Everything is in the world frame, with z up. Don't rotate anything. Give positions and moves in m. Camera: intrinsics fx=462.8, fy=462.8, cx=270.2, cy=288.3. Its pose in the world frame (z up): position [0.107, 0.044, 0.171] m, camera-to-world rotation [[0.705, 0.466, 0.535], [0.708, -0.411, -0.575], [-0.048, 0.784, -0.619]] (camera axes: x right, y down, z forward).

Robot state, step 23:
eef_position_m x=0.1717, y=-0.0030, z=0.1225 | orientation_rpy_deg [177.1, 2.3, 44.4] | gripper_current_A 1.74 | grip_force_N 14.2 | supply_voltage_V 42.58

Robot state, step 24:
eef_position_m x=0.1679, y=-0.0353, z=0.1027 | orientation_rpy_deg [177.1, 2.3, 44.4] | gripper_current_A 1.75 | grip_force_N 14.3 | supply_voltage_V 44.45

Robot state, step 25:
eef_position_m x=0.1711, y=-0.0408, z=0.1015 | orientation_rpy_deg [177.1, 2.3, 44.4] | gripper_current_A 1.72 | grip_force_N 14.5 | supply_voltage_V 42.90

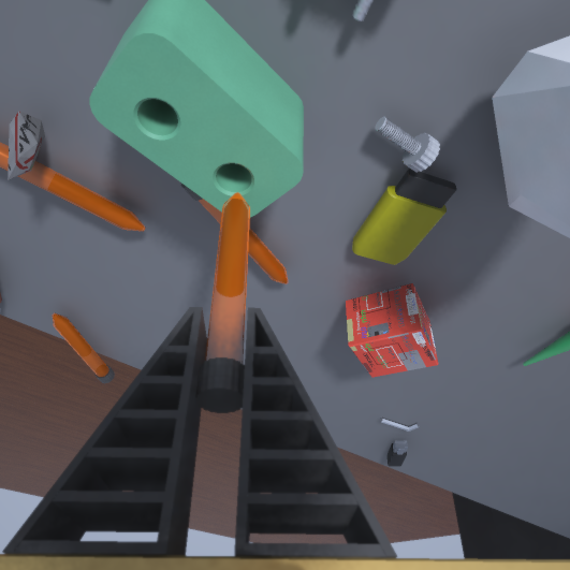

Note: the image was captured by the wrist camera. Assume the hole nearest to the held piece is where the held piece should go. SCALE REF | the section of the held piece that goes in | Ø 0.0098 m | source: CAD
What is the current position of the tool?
x=0.1711, y=-0.0408, z=0.1015
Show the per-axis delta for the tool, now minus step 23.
x=-0.0006, y=-0.0378, z=-0.0210
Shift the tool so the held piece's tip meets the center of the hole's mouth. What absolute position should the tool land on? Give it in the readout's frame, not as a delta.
x=0.1657, y=-0.0369, z=0.1012
